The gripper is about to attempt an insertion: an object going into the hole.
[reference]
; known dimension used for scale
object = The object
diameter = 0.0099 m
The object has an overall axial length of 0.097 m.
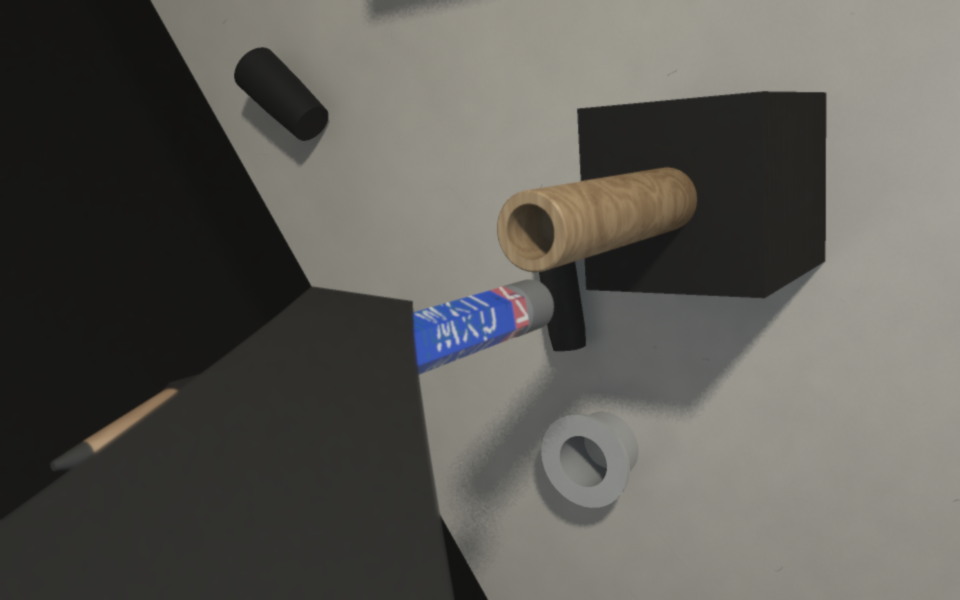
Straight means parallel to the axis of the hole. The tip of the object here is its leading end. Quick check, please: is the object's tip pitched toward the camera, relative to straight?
No
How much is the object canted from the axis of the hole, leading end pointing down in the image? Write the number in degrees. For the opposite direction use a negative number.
0.9
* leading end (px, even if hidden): (533, 303)
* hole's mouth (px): (530, 231)
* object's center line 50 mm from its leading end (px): (361, 362)
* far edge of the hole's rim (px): (507, 239)
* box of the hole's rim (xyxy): [506, 203, 554, 259]
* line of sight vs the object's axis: 32.2 deg
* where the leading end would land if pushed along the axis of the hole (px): (539, 301)
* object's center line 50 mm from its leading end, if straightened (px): (355, 369)
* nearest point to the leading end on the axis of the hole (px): (524, 233)
